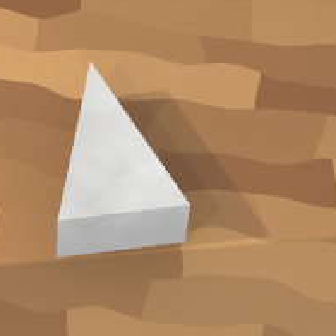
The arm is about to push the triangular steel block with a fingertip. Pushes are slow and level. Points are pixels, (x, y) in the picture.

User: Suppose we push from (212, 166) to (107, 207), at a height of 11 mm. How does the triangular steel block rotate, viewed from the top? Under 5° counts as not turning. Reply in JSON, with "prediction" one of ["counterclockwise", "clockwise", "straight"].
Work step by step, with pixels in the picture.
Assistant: In the picture, it goes mostly left.
The center of mass is at (111, 179). Projected to the push's height, it's at (110, 183).
The push's line passes below the center of mass.
Pushing left, below the center of mass, turns it clockwise.
Answer: {"prediction": "clockwise"}
